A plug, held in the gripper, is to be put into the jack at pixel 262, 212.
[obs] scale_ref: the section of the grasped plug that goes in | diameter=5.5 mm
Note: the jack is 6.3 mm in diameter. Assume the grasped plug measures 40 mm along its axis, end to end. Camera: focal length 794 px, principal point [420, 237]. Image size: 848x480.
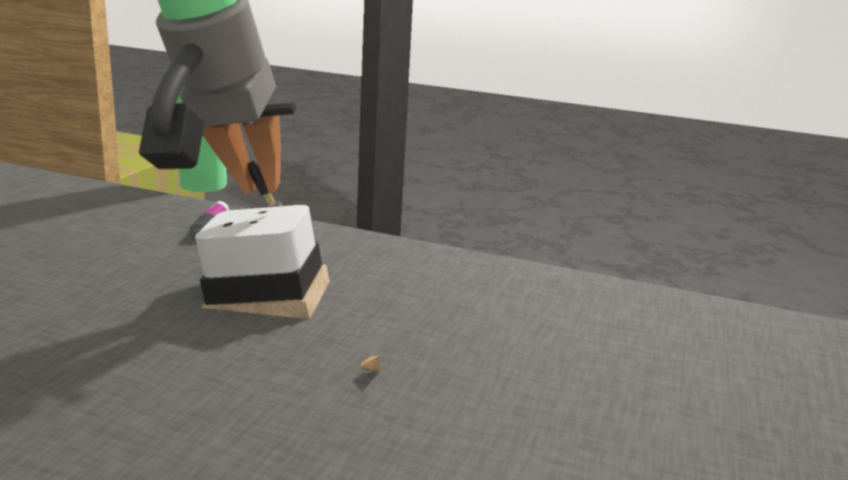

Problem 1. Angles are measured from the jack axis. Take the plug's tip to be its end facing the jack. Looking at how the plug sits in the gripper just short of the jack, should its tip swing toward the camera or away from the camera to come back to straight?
Its tip should swing 7° away from the camera.
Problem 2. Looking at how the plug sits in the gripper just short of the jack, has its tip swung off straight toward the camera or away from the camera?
Its tip has swung 7° toward the camera.
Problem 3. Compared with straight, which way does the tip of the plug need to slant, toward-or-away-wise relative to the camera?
Away from the camera
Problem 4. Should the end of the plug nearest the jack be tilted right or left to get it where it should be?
left
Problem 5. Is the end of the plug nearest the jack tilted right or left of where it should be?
right
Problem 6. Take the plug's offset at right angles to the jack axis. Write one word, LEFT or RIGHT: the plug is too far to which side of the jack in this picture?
RIGHT
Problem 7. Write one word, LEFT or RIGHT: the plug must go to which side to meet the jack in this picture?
LEFT
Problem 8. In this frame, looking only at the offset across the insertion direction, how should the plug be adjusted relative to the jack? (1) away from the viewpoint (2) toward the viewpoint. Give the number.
1
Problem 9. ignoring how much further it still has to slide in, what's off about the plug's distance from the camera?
it's too close
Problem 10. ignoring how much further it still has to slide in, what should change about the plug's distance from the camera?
make it farther
